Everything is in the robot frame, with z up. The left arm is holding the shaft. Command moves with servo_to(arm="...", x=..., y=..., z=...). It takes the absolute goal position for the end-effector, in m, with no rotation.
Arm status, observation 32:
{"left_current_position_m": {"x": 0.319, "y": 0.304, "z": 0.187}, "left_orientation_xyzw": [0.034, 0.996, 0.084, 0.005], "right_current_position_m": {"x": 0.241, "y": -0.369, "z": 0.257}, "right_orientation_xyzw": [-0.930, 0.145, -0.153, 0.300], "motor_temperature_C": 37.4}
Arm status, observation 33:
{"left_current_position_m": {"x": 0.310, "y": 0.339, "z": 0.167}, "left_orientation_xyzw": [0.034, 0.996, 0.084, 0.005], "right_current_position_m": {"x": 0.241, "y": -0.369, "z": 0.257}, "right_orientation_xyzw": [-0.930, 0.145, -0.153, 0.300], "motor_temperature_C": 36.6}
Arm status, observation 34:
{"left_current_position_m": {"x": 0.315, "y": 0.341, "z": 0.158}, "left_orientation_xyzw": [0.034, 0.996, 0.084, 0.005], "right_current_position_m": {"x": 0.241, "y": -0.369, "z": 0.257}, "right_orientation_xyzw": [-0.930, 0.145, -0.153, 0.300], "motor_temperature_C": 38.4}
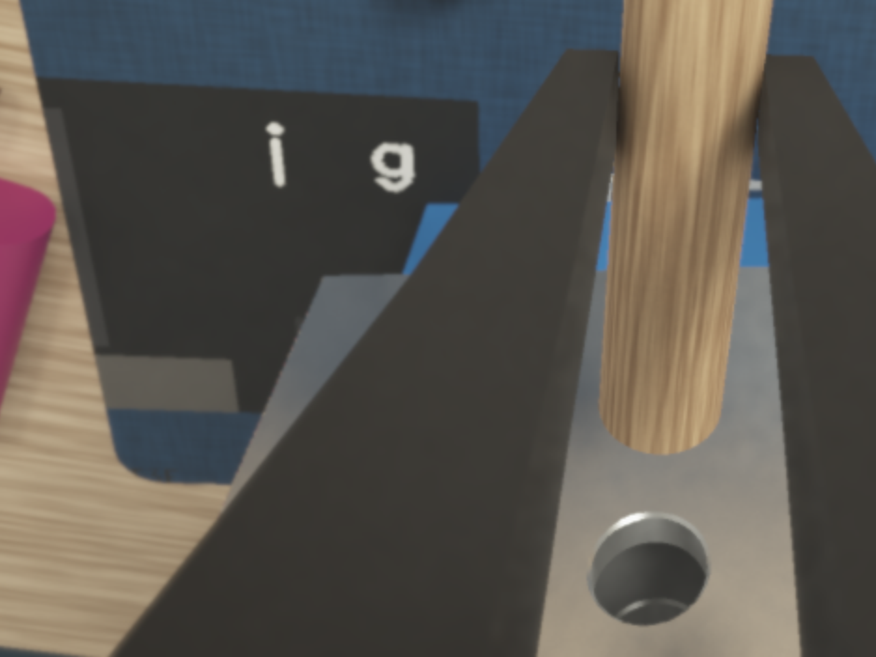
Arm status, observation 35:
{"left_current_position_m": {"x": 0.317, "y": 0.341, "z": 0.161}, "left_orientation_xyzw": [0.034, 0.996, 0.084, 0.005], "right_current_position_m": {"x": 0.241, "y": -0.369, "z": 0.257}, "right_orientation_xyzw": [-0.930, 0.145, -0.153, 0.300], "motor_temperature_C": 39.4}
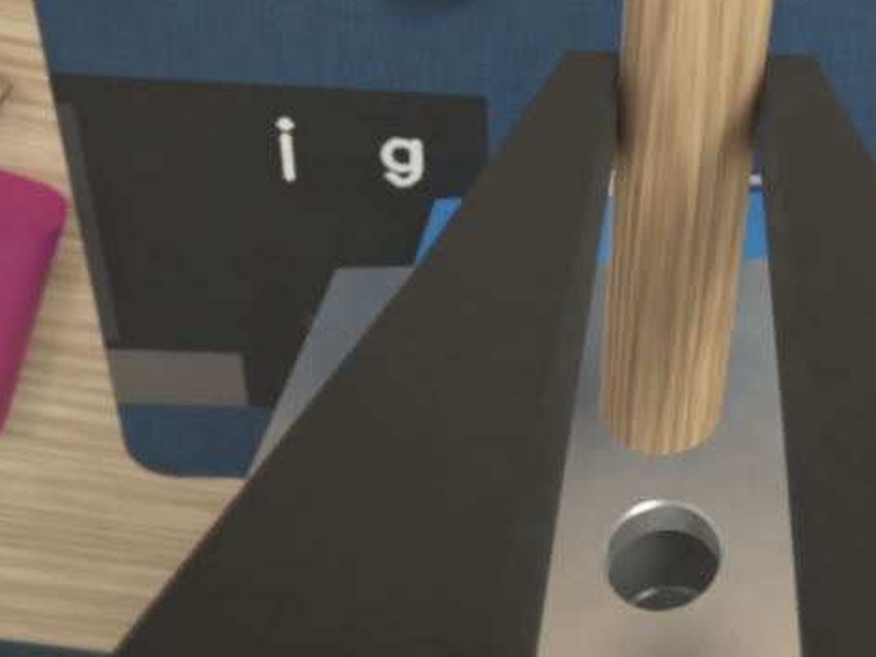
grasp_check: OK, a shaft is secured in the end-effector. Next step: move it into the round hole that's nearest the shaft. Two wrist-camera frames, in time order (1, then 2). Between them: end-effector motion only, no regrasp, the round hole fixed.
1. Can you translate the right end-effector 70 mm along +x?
servo_to(arm="right", x=0.311, y=-0.369, z=0.257)
